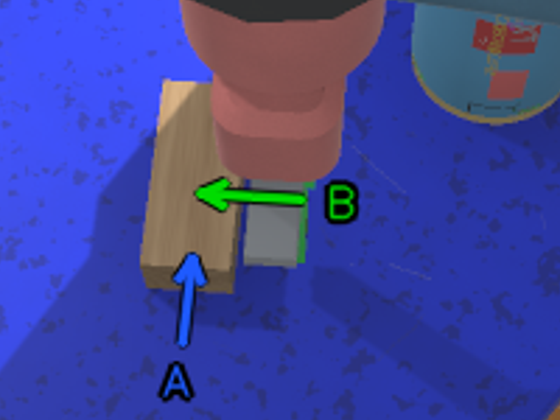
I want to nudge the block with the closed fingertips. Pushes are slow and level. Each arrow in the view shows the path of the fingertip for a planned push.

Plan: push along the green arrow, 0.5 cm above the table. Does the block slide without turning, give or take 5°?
Yes.
